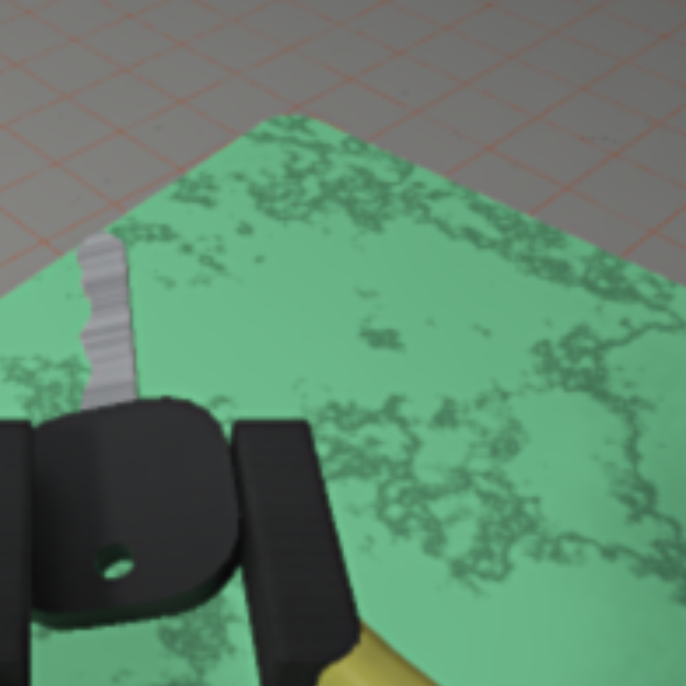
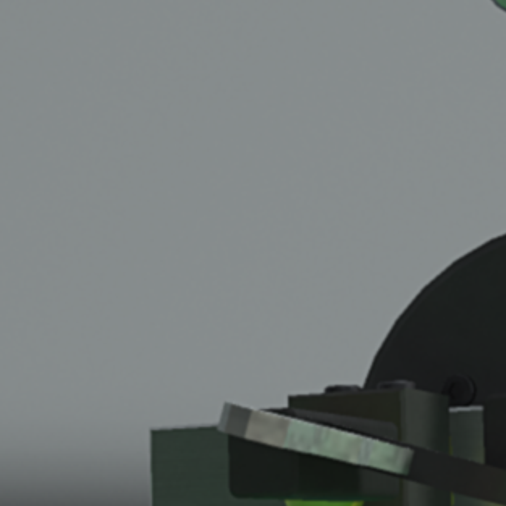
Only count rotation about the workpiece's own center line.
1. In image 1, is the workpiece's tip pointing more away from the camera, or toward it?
Away

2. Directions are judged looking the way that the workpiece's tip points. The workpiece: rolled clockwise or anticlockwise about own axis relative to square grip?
Anticlockwise
